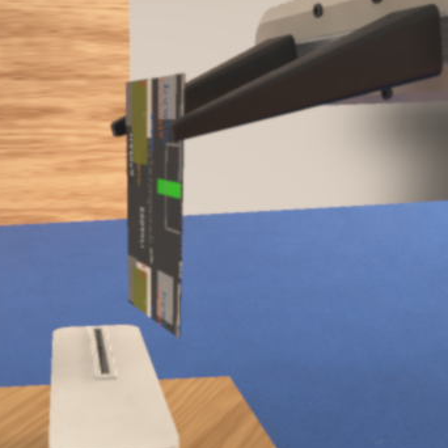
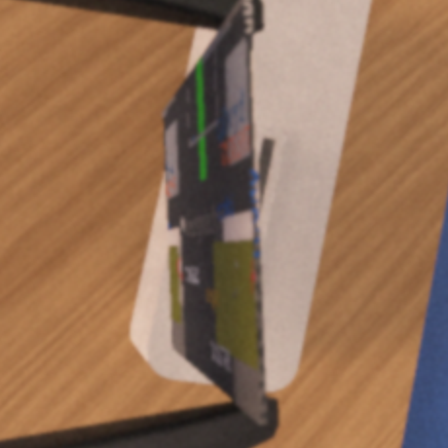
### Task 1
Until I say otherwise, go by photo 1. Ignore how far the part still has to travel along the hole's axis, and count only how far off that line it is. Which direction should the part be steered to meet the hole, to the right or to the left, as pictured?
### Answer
It should be steered to the left.
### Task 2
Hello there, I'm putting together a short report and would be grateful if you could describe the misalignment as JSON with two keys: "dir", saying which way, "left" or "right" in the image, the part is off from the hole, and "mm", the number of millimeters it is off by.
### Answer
{"dir": "right", "mm": 20.3}
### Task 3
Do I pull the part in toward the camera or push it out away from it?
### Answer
Pull it in toward the camera, 2.7 mm.
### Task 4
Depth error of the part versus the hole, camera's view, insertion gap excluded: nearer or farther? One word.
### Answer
farther
